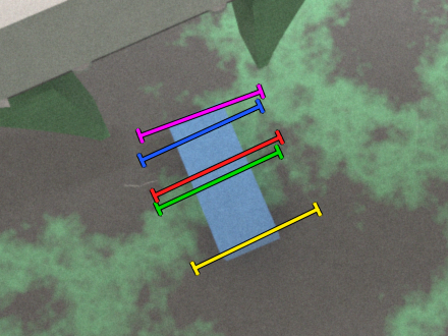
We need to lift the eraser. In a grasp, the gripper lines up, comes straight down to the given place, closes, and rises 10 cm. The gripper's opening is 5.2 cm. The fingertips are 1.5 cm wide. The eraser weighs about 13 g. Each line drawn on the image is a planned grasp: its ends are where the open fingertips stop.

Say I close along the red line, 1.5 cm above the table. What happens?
The fingers miss it, and close on air.
